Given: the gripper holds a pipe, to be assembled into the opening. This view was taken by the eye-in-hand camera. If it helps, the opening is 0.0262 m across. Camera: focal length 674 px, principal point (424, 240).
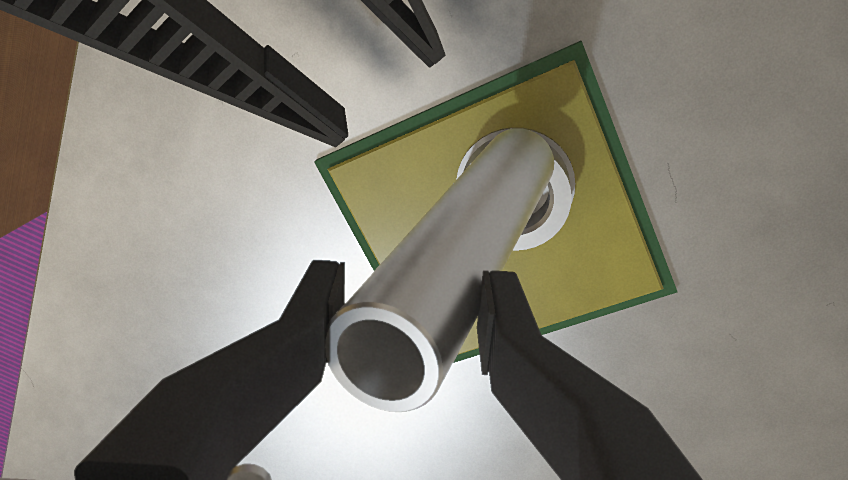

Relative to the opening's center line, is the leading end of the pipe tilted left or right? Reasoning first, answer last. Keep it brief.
Leading end at (518, 162)
50 mm back along its center line: (480, 217)
If it were straight, that would be at (514, 219)
The difference has a component of 33.8 px left
At about 3.7 px/mm, that's 33.8 / 3.7 = 9.1 mm
Its rear end leans asin(9.1 / 50) = 10° that way, so its leading end points right
Answer: Right

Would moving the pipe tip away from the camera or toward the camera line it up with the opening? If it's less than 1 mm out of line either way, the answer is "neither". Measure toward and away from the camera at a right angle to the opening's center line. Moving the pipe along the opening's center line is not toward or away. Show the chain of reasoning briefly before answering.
Leading end at (518, 162), opening at (513, 199)
Gap along the axis ≈ 13.7 mm
Pushed straight in, it lands at (519, 150)
Its miss has a component of 48.7 px toward the camera
Scale that way ≈ 2.64 px/mm
Offset = 48.7 / 2.64 = 18.4 mm
Answer: Away

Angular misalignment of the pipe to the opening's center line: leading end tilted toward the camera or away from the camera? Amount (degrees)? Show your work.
Leading end at (518, 162)
50 mm back along its center line: (480, 217)
If it were straight, that would be at (514, 219)
The difference has a component of 1.8 px away from the camera
At about 3.4 px/mm, that's 1.8 / 3.4 = 0.5 mm
Its rear end leans asin(0.5 / 50) = 1° that way, so its leading end points toward the camera
Answer: 1° toward
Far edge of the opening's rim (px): (510, 231)
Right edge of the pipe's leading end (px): (554, 167)
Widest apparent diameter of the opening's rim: 72 px
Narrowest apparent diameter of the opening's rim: 66 px
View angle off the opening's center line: 21°
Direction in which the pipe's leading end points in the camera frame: [0.33, -0.40, 0.86]
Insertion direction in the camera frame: [0.15, -0.41, 0.90]
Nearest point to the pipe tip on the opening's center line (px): (512, 213)
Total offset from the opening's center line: 18.5 mm
